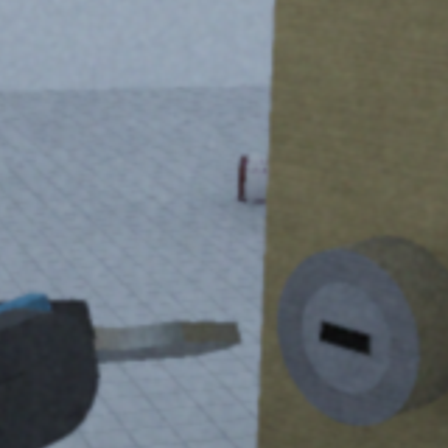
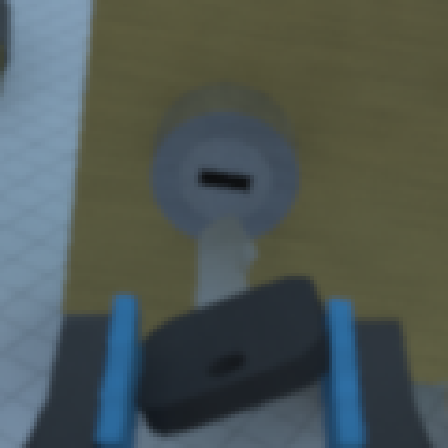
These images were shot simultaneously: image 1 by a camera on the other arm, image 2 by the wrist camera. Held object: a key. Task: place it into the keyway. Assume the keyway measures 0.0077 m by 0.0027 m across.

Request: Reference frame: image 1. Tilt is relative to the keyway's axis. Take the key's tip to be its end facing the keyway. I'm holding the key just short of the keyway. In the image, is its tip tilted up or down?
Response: Down

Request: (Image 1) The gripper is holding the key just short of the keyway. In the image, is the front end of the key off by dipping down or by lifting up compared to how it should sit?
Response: down

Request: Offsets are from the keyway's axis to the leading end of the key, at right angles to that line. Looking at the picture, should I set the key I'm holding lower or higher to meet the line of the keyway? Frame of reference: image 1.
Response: lower

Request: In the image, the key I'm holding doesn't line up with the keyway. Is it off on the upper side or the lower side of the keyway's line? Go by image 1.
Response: upper

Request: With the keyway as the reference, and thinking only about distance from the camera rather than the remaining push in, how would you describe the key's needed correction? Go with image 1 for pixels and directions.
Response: Further from the camera

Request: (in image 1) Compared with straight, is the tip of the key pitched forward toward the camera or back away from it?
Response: The tip is pitched back away from the camera.

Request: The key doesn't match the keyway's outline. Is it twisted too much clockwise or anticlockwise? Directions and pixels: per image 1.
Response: anticlockwise

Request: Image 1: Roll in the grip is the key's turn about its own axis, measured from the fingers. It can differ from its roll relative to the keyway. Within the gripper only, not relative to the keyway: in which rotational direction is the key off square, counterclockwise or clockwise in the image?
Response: Counterclockwise

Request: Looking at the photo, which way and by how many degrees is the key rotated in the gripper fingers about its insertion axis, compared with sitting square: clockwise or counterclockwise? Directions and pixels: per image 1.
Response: counterclockwise, 23°

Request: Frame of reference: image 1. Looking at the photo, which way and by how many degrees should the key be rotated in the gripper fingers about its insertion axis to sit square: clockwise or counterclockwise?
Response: clockwise, 23°
